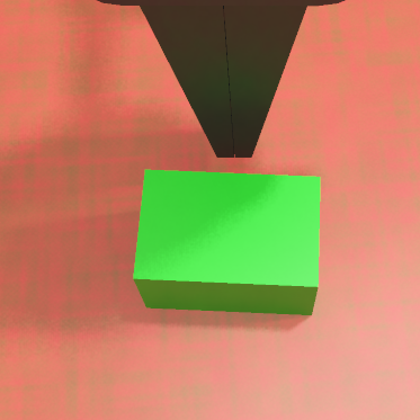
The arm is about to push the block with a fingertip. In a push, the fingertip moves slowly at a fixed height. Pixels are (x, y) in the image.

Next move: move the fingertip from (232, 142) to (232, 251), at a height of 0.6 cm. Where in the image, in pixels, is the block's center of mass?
(230, 244)

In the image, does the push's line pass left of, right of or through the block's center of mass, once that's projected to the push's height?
Through it

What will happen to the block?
It slides along with almost no turn.
